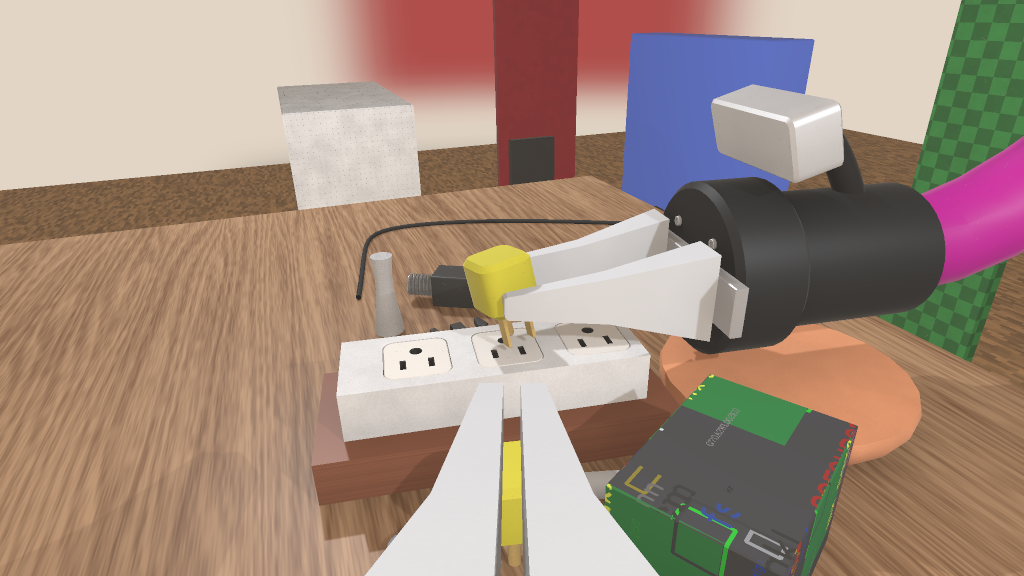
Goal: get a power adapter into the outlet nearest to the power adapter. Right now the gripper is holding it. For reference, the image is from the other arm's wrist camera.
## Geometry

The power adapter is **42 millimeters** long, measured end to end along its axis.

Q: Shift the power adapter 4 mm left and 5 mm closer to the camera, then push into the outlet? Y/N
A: No. Swing the power adapter's tail end 12 degrees right and 4 degrees closer to the camera, pivoting on its leading end. Turn it 16 degrees clockwise, as seen from its tail end. Then make that move, and push it straight in.
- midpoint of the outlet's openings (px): [506, 346]
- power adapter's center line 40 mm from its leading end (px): [495, 259]
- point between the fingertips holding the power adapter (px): [496, 289]
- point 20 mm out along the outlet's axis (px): [505, 308]
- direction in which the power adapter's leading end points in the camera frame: [0.22, 0.91, 0.35]
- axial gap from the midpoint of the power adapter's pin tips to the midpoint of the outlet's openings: 2 mm
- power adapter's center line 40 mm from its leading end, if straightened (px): [513, 259]
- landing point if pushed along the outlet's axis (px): [515, 341]
